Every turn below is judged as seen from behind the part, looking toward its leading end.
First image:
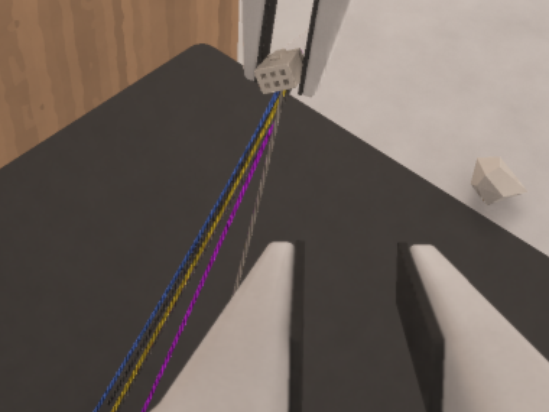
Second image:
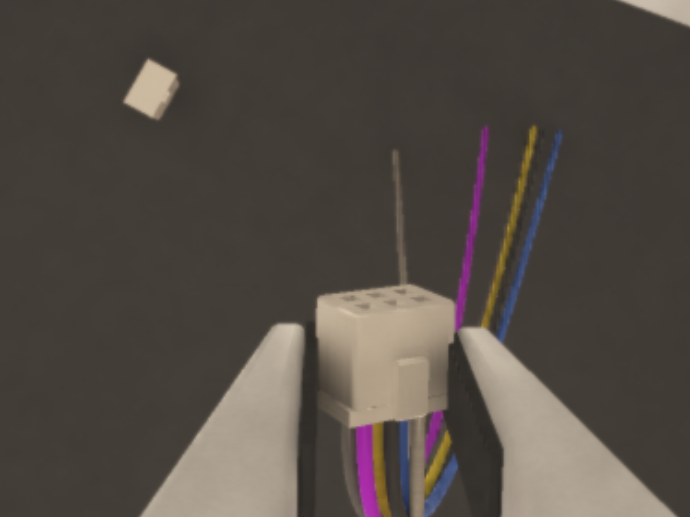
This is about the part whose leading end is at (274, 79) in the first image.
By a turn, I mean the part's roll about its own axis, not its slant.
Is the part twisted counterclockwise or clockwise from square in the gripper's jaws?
Clockwise
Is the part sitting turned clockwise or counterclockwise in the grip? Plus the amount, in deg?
Clockwise, 29°
